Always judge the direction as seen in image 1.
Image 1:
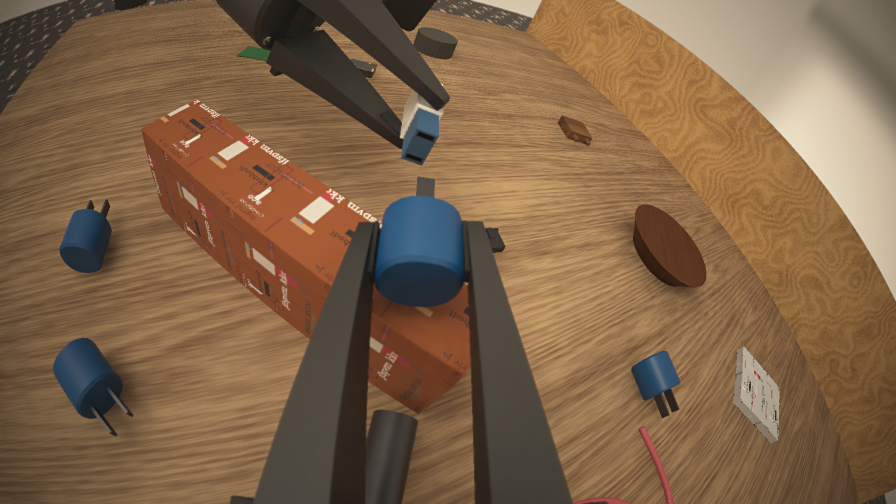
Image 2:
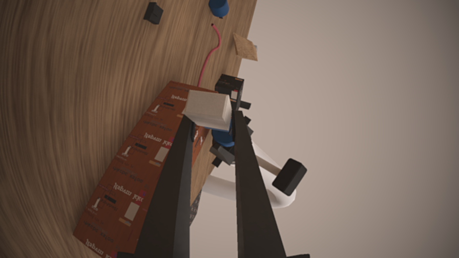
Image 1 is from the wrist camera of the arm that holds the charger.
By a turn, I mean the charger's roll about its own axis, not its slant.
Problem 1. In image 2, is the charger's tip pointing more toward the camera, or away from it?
Toward
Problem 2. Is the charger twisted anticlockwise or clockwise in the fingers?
Clockwise
